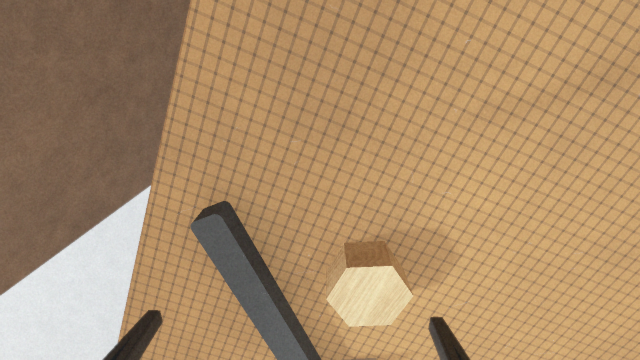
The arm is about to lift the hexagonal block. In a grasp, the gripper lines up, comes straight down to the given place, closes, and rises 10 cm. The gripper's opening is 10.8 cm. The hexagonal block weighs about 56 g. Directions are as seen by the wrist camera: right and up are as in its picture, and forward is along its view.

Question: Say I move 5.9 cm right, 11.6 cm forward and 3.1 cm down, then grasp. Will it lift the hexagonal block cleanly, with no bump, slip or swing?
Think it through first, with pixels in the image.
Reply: Open fingertips: (312, 289) and (450, 292)
Their height above the table: 2.5 cm
Way in: clear.
The fingers overlap it by 0.7 cm from their tips.
Width at the pads: 6.5 cm
Once gripped, the pads press on it about 10° from head-on.
Weight: about 56 g
Center of mass: (366, 283), 0.1 cm horizontally from the middle of where it's gripped
The pads can hold that.
Answer: Yes.
